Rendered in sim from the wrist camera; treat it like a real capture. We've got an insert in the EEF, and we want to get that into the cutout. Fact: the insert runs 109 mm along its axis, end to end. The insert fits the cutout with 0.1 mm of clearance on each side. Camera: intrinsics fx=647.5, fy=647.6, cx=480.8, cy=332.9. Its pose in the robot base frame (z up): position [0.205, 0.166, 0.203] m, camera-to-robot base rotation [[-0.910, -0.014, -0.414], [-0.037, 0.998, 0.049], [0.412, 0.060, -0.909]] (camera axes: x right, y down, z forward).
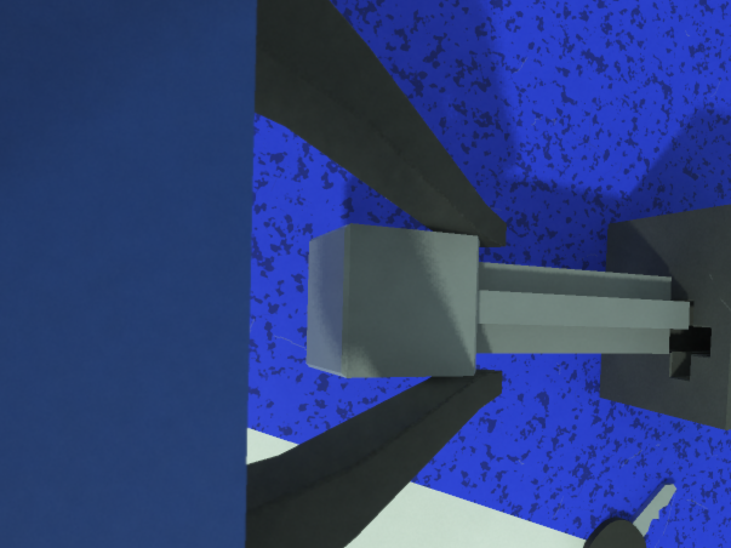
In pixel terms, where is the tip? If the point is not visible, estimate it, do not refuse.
[661, 315]
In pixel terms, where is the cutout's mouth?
[681, 339]
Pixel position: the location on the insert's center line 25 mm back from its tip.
[600, 312]
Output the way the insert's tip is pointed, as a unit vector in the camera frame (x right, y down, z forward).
[0.88, 0.02, 0.48]
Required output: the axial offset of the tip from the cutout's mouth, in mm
2.7
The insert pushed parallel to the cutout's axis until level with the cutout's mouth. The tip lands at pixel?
[668, 315]
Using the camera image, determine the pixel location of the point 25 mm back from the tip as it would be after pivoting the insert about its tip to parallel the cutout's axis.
[596, 313]
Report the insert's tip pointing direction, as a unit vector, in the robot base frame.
[-1.00, 0.01, -0.07]
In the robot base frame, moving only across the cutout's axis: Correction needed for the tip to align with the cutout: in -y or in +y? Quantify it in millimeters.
7.2 mm +y
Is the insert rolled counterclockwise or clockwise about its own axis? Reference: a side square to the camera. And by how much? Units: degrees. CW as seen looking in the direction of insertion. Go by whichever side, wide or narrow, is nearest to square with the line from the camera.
1.5 degrees counterclockwise
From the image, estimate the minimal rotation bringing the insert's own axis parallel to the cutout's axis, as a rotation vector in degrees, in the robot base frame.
[0, 4, 0]
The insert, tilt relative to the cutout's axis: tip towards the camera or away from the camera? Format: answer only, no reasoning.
away
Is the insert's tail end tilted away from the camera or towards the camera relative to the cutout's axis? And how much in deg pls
4.1 degrees towards
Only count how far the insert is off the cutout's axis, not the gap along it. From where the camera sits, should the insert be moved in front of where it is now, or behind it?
in front
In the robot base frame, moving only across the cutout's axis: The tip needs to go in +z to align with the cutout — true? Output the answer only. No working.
yes
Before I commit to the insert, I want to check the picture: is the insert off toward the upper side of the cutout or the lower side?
It's off toward the upper side in the picture.
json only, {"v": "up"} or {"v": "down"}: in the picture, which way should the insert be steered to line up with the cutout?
{"v": "down"}
